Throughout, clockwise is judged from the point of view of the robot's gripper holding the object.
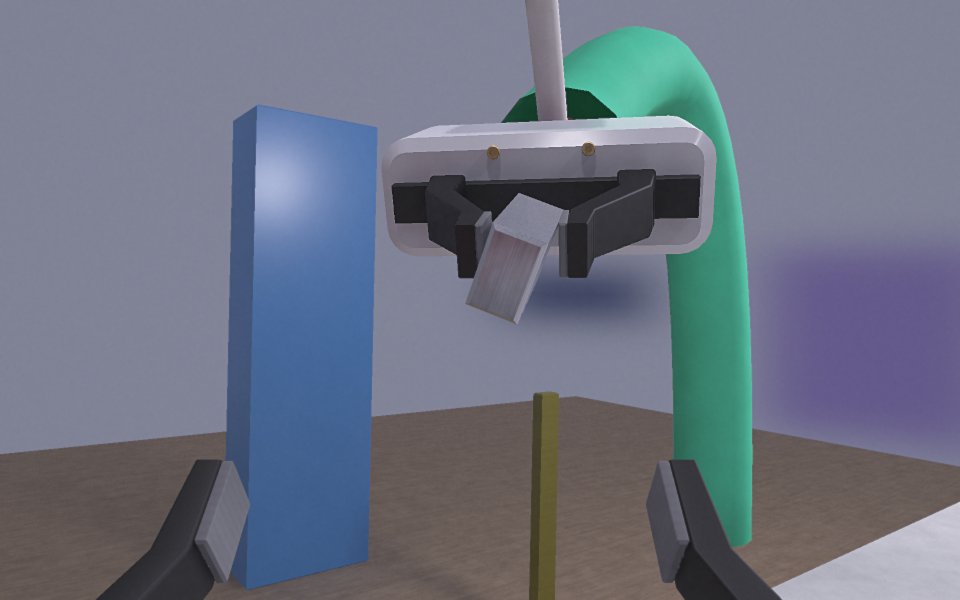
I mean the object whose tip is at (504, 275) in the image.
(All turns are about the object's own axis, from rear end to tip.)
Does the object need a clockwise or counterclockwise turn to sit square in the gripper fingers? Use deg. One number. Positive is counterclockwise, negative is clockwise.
-22
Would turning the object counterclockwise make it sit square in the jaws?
No
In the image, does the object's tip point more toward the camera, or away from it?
Toward
